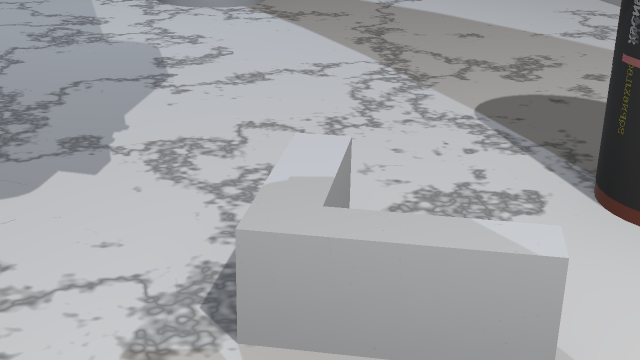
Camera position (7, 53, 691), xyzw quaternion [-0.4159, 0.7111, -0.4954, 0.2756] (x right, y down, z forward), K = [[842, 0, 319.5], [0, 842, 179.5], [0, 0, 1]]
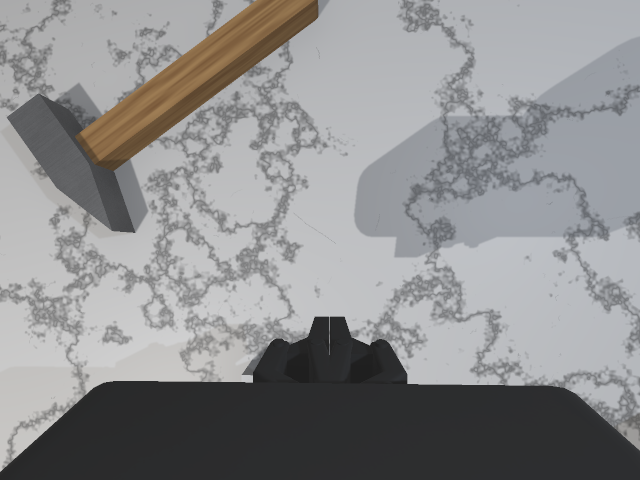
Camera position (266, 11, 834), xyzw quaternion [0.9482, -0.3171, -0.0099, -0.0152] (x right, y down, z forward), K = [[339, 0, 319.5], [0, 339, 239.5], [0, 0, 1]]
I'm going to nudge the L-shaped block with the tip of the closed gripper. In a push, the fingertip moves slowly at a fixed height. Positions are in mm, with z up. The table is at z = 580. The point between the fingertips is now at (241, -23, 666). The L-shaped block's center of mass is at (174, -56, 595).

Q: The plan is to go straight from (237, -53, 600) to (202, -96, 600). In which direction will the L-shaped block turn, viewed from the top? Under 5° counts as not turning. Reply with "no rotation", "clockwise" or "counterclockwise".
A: clockwise
